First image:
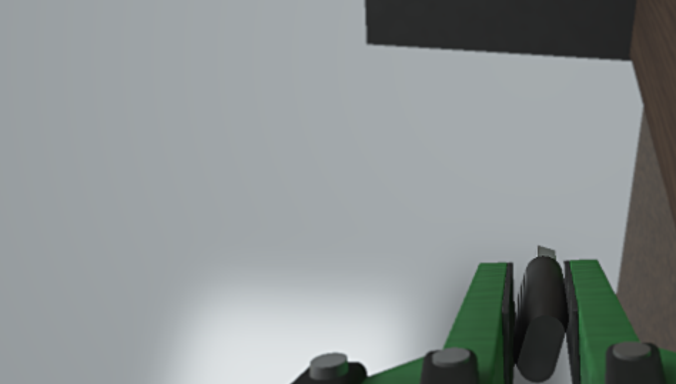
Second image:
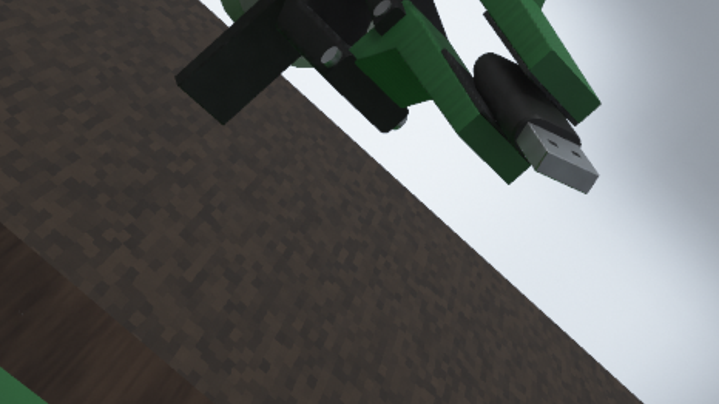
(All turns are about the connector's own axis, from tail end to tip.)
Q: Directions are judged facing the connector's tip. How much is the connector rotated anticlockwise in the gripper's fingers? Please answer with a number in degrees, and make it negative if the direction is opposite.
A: 18

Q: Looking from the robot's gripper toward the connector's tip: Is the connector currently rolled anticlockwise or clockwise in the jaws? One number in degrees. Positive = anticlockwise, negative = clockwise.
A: -18

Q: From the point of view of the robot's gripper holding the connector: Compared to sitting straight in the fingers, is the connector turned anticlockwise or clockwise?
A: Clockwise
